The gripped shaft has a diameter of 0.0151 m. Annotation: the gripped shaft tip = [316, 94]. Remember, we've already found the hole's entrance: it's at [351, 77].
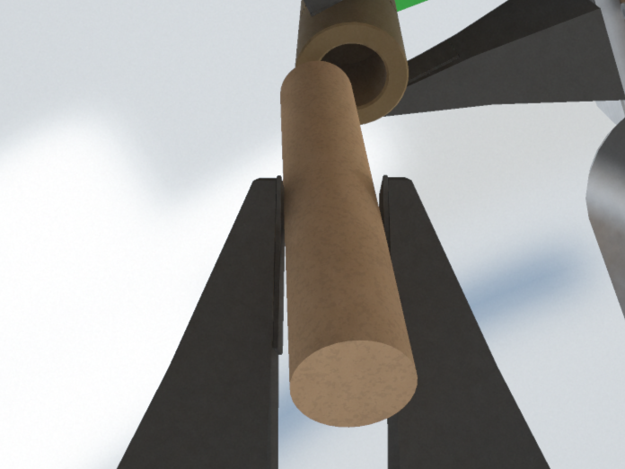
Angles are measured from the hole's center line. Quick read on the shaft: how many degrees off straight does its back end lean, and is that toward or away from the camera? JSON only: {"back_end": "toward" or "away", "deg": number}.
{"back_end": "toward", "deg": 2}
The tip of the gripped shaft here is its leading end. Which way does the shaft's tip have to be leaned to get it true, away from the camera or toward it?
Toward
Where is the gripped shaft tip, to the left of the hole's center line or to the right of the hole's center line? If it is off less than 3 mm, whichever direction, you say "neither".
Left
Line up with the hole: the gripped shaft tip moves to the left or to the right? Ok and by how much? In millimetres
7.5 mm right
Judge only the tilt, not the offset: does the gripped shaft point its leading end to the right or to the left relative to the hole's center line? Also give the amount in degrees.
4 deg left
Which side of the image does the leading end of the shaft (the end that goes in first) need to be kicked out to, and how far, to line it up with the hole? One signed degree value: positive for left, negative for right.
-4°
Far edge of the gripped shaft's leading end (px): [317, 126]
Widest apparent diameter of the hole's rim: 70 px
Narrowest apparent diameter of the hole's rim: 63 px
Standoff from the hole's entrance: 7.6 mm
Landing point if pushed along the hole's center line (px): [316, 77]
